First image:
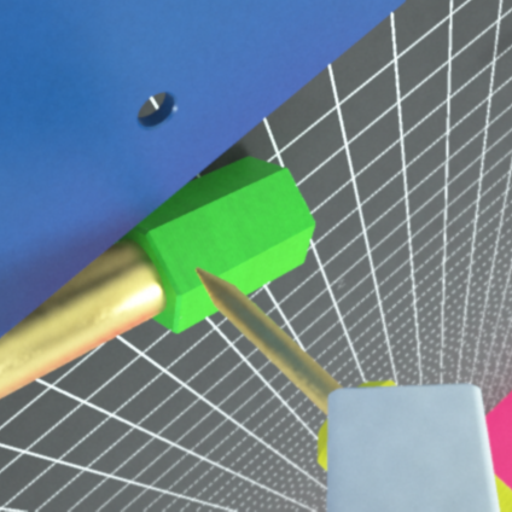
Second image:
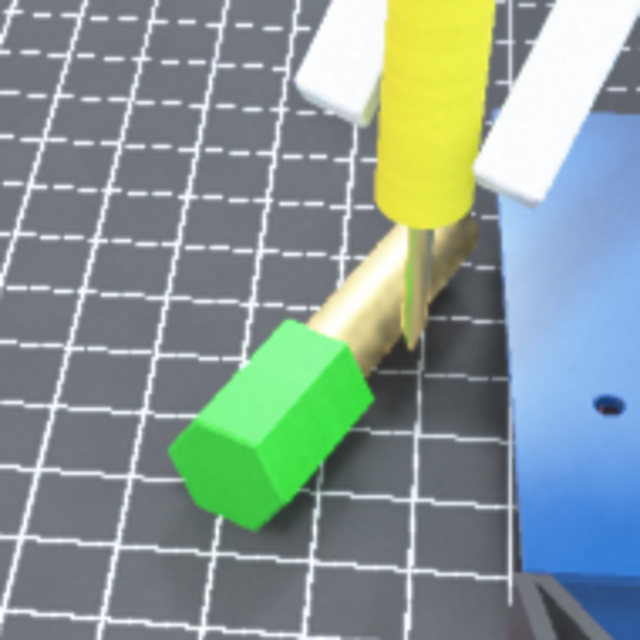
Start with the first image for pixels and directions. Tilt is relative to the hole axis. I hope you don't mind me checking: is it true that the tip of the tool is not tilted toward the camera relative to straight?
No
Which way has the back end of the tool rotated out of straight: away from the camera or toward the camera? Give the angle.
Away from the camera, 2°
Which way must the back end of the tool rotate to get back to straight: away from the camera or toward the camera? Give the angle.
Toward the camera, 2°
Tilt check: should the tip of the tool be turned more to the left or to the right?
right
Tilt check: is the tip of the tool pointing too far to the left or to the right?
left
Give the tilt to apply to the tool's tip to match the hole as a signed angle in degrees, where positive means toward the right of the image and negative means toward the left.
+5°
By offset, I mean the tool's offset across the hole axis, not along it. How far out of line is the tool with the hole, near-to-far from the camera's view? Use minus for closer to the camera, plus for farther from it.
+27.0 mm
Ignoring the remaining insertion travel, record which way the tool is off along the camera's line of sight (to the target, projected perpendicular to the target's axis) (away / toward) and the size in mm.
Away, 27.0 mm
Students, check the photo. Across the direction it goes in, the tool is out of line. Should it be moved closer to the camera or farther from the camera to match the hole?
Closer
